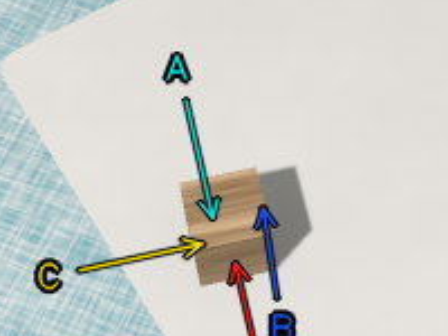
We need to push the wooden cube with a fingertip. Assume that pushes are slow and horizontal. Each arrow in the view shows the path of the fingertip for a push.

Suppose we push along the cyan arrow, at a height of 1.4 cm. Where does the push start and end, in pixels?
From (185, 99) to (212, 218)

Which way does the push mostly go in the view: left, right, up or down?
down

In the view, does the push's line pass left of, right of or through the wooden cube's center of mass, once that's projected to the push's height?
Left of it

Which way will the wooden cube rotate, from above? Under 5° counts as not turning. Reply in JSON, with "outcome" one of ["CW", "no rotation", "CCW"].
{"outcome": "CCW"}
